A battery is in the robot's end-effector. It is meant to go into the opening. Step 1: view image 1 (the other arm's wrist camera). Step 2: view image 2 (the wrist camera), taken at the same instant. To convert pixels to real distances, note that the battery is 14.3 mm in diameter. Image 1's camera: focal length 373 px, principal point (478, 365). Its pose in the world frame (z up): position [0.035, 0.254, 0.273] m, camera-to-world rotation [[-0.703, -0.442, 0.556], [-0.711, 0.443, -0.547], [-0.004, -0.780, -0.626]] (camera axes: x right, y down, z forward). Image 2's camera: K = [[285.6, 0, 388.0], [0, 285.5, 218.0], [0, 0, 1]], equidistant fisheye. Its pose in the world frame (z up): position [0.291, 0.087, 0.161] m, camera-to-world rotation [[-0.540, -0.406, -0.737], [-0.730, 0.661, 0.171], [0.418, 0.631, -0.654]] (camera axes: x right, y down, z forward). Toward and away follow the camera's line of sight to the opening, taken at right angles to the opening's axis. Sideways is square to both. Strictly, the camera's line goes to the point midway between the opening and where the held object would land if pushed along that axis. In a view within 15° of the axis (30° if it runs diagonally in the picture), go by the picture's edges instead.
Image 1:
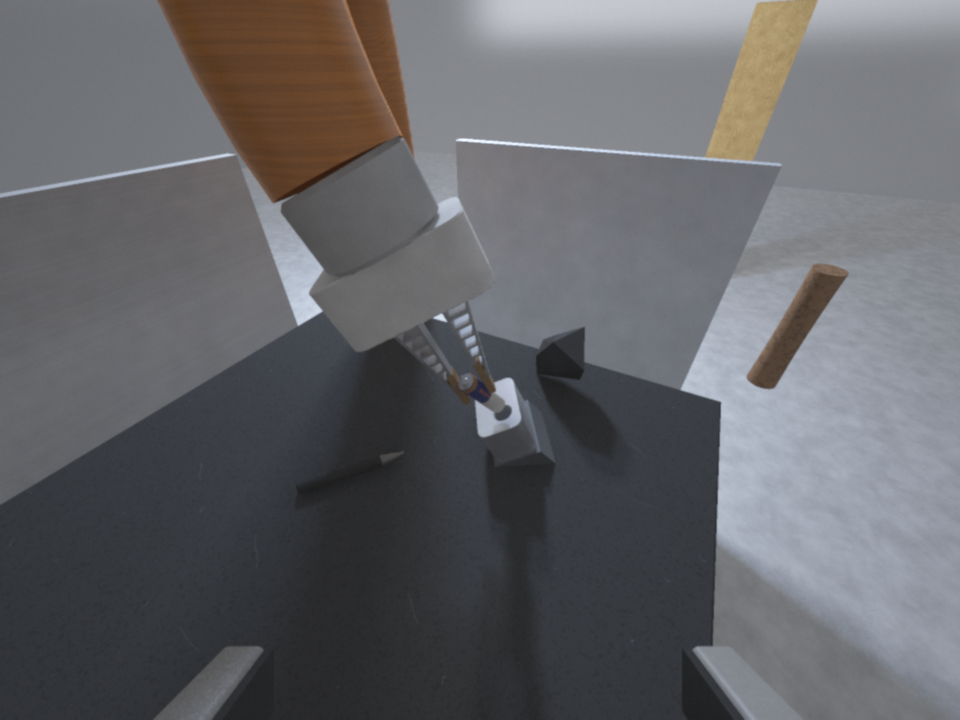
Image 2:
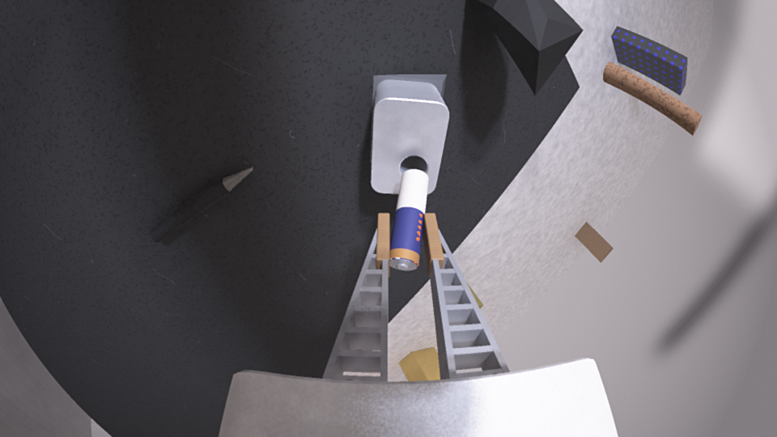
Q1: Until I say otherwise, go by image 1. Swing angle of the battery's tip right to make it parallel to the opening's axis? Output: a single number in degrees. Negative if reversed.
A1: -13

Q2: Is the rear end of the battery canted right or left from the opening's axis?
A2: left

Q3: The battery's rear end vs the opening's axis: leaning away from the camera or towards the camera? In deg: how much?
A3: towards, 15 degrees

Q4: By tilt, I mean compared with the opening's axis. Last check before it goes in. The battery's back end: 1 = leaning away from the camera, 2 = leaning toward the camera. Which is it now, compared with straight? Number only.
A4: 2

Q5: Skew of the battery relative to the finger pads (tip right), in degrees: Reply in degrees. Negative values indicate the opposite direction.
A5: +9
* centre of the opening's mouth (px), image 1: (502, 412)
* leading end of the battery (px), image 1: (497, 404)
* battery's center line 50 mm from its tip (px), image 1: (465, 381)
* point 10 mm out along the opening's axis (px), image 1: (497, 405)
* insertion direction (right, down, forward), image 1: [0.42, 0.69, 0.59]
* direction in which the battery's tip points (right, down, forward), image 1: [0.50, 0.41, 0.76]
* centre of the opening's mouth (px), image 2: (413, 168)
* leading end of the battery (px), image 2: (415, 177)
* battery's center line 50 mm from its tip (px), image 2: (402, 265)
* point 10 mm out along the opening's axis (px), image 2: (415, 178)
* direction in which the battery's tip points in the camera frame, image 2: [0.16, -0.85, 0.50]
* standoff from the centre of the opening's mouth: 10 mm
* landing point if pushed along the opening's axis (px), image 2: (413, 167)
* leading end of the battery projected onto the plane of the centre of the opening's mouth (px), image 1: (502, 412)

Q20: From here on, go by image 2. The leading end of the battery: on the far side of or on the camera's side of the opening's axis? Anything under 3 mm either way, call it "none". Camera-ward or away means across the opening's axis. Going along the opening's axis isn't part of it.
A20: none
